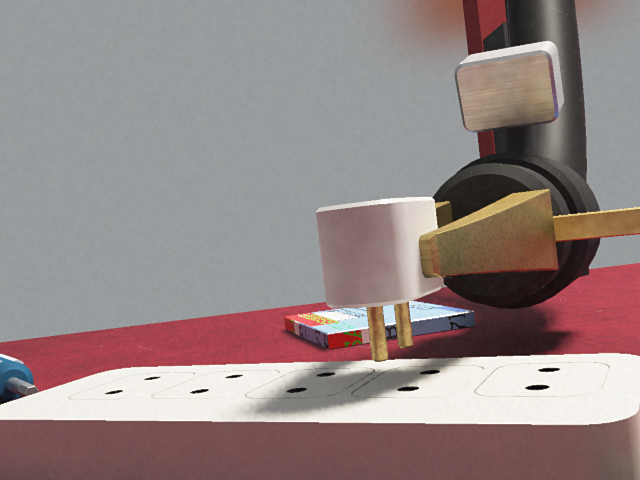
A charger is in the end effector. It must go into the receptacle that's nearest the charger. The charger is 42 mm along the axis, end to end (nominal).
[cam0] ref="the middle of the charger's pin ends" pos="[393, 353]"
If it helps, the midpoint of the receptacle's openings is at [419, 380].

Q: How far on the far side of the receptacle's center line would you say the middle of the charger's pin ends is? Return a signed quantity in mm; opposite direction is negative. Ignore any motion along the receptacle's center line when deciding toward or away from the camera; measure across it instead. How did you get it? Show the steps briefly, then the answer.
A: Leading end at [393, 353], receptacle at [419, 380]
Gap along the axis ≈ 6.8 mm
Pushed straight in, it lands at [396, 377]
Its miss has a component of 4.5 px farther from the camera
Scale that way ≈ 0.79 px/mm
Offset = 4.5 / 0.79 = 5.7 mm
Final answer: 5.7
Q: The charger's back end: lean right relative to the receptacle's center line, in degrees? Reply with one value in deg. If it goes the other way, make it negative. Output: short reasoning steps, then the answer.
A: Leading end at [393, 353]
30 mm back along its center line: [381, 245]
If it were straight, that would be at [381, 245]
The difference has a component of 0.0 px right
At about 3.65 px/mm, that's 0.0 / 3.65 = 0.0 mm
Its back end leans asin(0.0 / 30) = 0° that way
Final answer: 0
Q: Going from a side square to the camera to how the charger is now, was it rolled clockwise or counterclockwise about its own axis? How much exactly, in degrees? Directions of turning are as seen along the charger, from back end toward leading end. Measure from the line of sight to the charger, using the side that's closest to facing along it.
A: clockwise, 23°
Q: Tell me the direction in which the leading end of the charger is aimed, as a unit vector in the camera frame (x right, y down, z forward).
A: [0.11, 0.99, 0.01]
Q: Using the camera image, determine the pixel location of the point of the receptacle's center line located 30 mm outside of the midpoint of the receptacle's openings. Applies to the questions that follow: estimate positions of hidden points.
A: [406, 268]
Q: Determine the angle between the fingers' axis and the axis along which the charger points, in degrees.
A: 90°
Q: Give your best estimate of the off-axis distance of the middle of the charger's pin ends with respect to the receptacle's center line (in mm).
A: 8.4 mm
